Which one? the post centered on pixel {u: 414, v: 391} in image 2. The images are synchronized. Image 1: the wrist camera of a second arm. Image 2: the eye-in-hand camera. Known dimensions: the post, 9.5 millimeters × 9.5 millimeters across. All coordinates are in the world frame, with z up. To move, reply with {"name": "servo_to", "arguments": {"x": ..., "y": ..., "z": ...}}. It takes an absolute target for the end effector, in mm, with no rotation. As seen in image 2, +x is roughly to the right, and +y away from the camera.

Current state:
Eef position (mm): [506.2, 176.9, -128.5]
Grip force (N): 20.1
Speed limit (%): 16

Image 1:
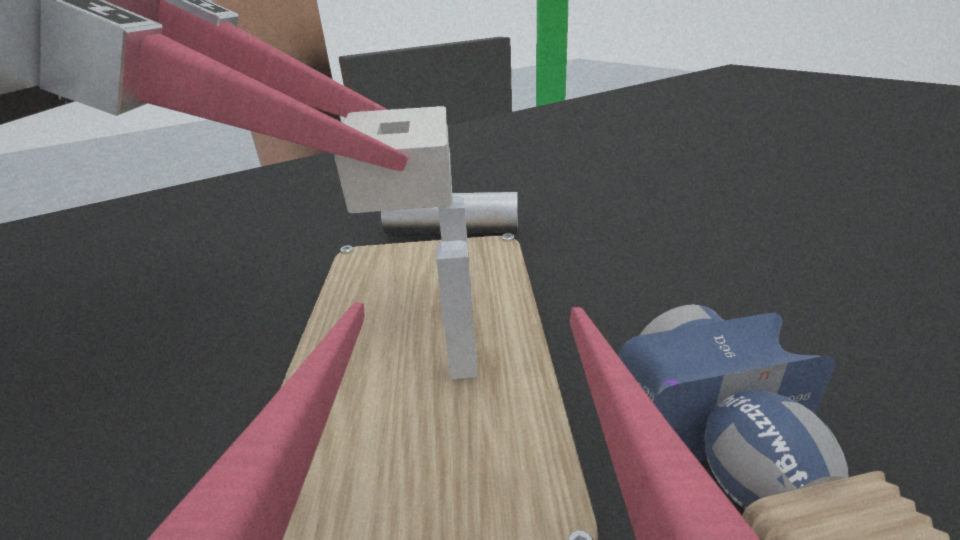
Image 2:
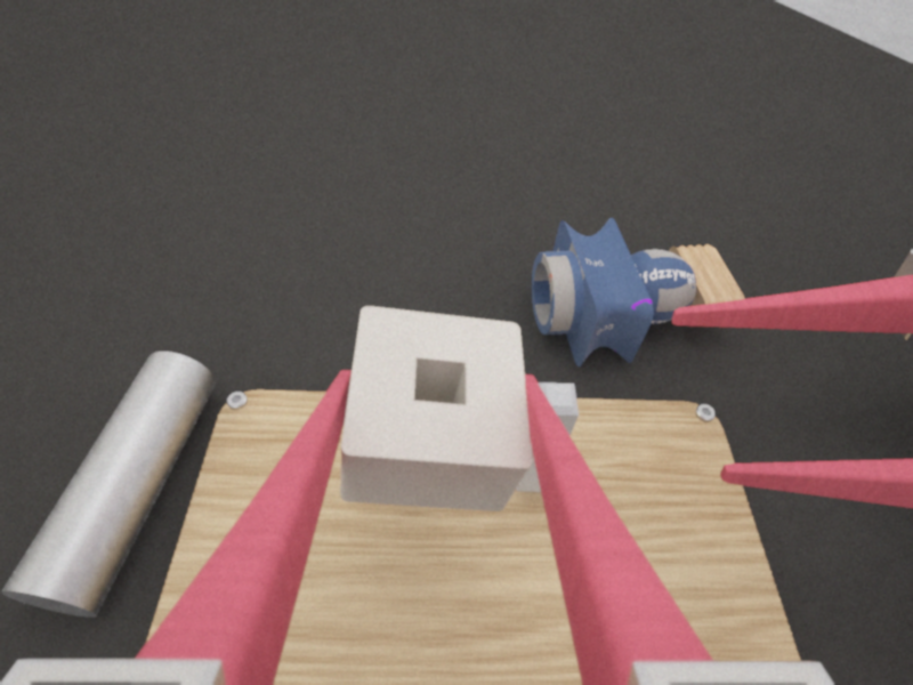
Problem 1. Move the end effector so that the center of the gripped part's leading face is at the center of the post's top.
{"name": "servo_to", "arguments": {"x": 502.4, "y": 193.1, "z": -136.7}}
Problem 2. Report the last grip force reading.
20.1 N
